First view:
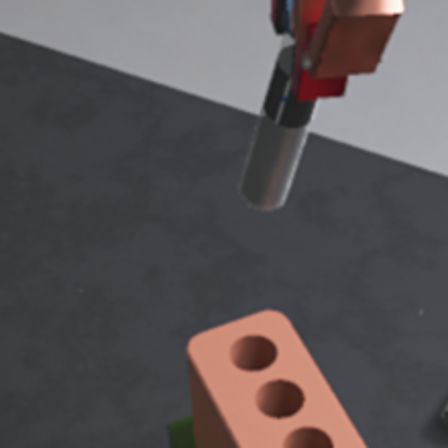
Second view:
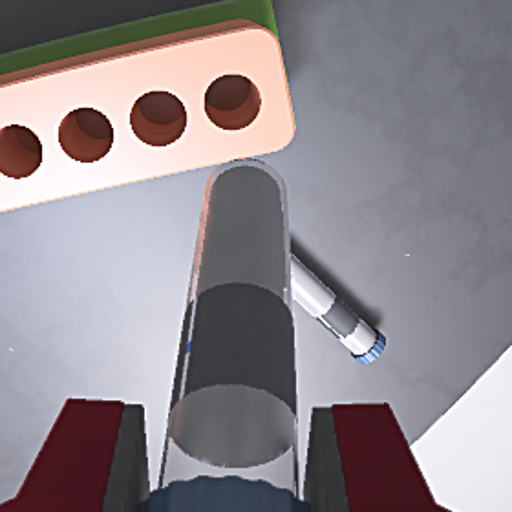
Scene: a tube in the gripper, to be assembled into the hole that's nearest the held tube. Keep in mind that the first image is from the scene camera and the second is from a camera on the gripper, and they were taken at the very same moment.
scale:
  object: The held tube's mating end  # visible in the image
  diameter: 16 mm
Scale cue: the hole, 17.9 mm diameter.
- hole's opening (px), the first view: (253, 353)
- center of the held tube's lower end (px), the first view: (260, 194)
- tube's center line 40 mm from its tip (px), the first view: (288, 108)
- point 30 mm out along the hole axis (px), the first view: (251, 298)
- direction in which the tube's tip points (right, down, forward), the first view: [-0.25, 0.67, 0.70]
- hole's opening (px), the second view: (232, 102)
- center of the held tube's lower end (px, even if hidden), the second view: (245, 192)
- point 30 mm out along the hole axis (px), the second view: (240, 120)
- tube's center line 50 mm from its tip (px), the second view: (235, 377)
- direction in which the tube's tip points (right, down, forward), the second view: [0.06, -0.48, 0.88]
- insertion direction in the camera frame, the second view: [-0.05, -0.28, 0.96]
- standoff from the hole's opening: 82.5 mm
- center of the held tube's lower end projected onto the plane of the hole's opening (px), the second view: (222, 115)
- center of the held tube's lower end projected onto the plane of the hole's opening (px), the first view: (266, 357)
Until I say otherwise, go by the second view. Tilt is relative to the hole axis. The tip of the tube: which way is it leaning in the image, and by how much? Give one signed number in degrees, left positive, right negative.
-6°
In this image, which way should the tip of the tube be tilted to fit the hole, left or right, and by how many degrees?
Left, 6 degrees
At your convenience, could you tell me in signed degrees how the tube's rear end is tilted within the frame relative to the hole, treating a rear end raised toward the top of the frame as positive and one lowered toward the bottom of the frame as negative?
-13°
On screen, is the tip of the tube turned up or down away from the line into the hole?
up
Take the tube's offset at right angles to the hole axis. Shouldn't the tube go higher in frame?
Yes
